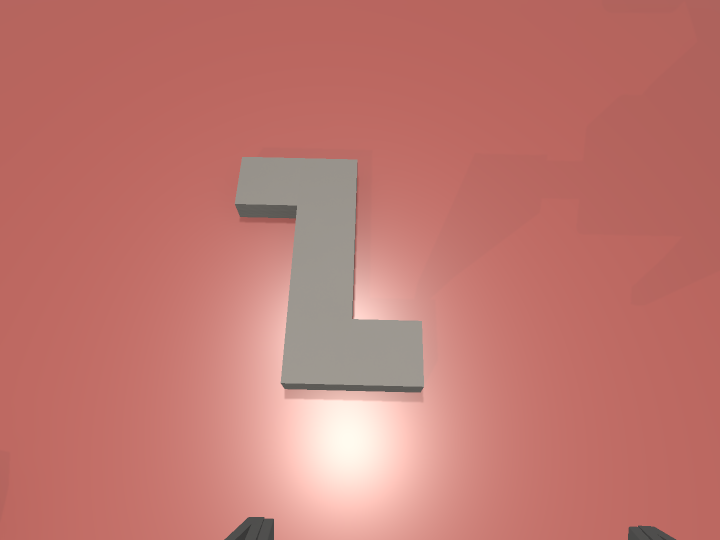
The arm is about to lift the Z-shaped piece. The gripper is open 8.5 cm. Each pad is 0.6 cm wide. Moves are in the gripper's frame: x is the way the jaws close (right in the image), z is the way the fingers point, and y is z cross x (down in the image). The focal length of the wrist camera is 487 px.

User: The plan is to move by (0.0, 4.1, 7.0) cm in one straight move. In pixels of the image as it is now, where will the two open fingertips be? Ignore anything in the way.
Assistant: (305, 517) and (522, 522)

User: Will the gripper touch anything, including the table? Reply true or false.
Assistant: true

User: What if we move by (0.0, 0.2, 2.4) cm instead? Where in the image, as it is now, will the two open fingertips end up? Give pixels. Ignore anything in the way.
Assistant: (289, 485) and (582, 492)

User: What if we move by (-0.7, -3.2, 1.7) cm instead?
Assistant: (258, 377) and (573, 384)

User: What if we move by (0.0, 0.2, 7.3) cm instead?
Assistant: (307, 419) and (525, 423)
